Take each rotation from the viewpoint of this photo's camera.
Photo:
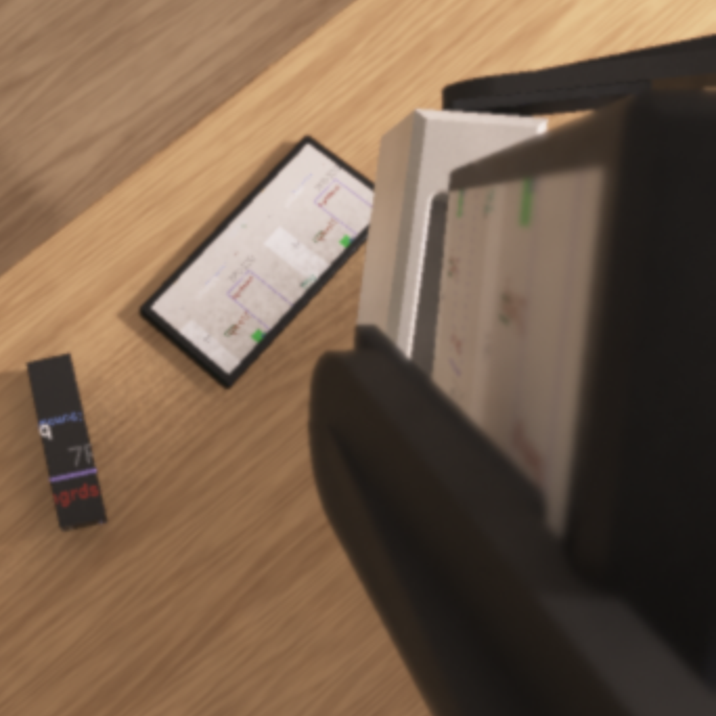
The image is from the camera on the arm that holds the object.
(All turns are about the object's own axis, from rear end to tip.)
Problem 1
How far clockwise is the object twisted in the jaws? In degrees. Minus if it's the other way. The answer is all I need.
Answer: 5
